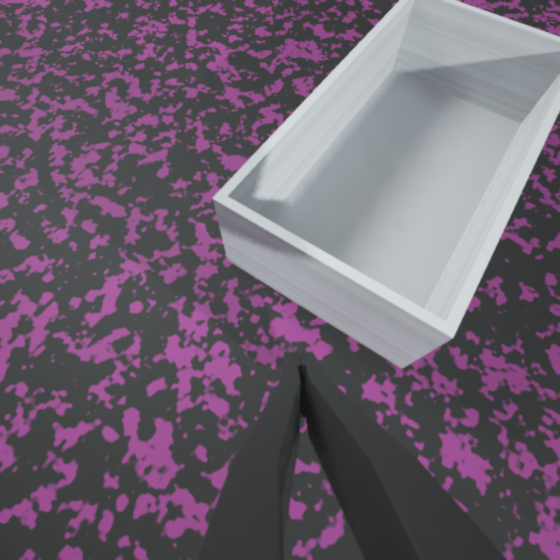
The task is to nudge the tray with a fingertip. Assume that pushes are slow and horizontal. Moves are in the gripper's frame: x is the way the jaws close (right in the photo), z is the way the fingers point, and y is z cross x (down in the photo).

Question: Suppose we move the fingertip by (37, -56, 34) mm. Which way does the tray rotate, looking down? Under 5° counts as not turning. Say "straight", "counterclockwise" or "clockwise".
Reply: straight
